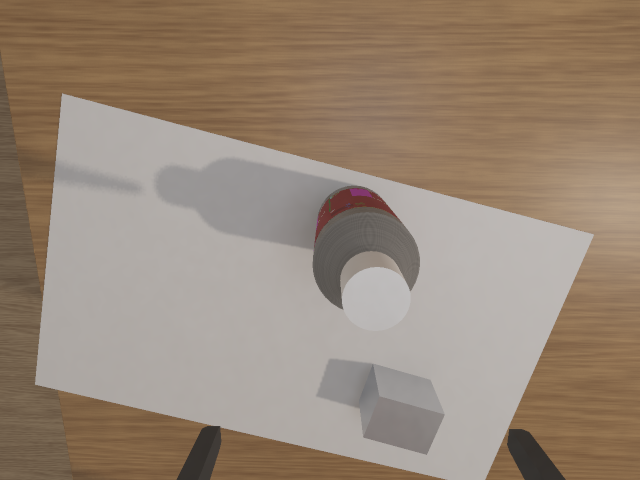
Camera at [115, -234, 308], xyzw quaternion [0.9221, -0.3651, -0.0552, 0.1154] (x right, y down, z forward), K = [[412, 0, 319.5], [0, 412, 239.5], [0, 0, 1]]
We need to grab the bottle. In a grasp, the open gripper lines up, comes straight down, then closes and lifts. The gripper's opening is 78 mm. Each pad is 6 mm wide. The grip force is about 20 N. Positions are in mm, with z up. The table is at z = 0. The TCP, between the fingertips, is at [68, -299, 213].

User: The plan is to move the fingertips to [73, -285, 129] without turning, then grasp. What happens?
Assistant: It's held firmly, and lifts cleanly.

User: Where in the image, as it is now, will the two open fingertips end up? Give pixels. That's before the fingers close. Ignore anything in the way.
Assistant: [251, 278] and [421, 279]
